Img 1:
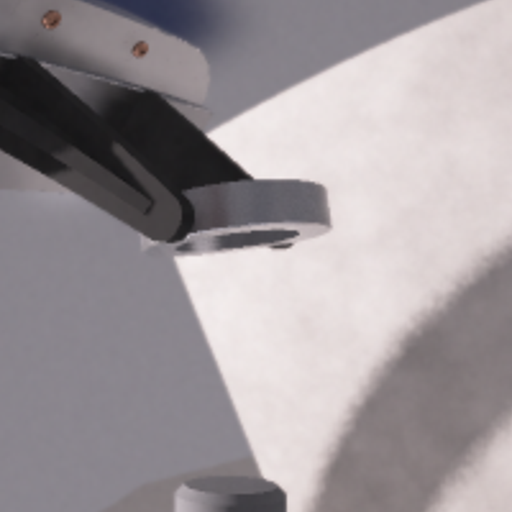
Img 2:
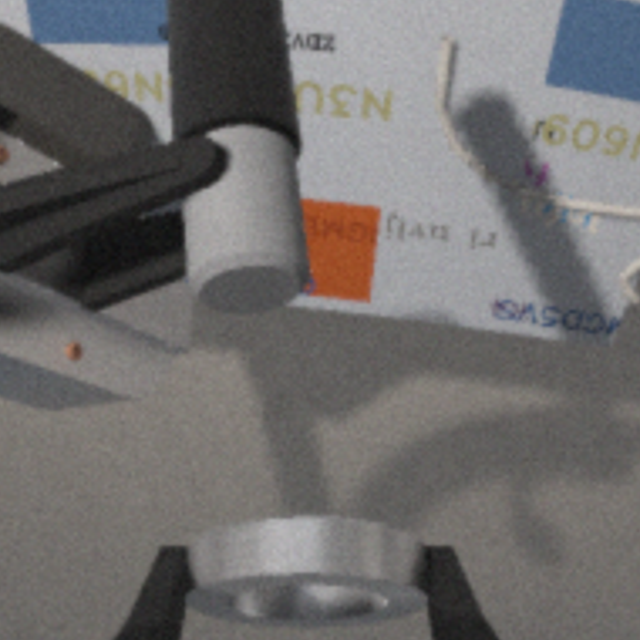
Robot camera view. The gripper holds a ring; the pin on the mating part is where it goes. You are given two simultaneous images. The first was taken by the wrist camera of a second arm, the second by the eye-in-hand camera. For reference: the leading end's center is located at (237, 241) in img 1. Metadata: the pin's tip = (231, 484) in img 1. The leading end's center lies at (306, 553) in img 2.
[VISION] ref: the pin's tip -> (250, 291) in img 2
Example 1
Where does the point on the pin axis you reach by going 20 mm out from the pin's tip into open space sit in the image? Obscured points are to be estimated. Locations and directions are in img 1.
(233, 392)

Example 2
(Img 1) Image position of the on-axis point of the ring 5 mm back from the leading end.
(234, 219)

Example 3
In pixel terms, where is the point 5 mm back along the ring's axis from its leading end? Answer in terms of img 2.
(306, 581)

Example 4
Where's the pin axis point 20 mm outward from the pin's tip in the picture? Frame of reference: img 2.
(259, 384)

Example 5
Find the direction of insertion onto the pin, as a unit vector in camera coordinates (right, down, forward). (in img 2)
[-0.11, -0.96, 0.26]

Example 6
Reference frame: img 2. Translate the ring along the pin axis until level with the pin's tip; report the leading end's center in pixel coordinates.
(276, 281)

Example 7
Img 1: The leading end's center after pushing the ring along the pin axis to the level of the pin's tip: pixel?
(232, 479)

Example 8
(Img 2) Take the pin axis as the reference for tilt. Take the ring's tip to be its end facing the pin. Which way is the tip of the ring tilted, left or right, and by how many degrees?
Right, 6 degrees

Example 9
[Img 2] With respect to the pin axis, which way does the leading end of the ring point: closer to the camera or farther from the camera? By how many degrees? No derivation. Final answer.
Farther, 6 deg

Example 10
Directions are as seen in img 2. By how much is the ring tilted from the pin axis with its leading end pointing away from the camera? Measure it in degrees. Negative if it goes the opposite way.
6

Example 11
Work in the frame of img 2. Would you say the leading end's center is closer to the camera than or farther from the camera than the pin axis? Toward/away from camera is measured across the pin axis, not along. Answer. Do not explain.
Closer
